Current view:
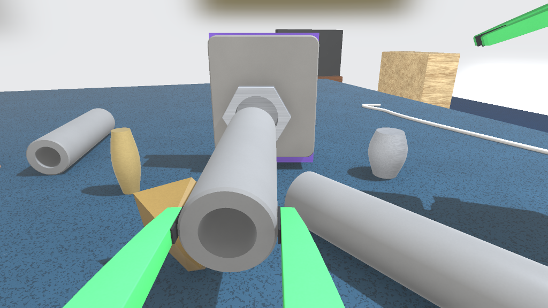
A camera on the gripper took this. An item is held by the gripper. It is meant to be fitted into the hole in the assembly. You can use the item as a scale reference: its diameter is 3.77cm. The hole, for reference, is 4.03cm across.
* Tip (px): (252, 130)
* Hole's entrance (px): (256, 117)
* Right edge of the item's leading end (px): (275, 130)
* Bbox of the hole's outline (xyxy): [235, 96, 278, 138]
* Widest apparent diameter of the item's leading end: 47 px
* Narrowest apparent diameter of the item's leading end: 45 px
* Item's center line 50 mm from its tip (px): (247, 151)
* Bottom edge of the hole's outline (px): (257, 138)
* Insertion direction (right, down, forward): [0.00, -0.34, 0.94]
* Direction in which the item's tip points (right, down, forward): [0.00, -0.34, 0.94]
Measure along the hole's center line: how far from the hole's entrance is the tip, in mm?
Hard to tell from nearly end-on: probably 37 to 67 mm. A side view would help.
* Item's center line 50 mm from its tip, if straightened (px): (247, 151)
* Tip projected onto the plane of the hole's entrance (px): (255, 117)
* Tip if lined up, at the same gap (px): (253, 130)
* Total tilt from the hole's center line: 0 degrees
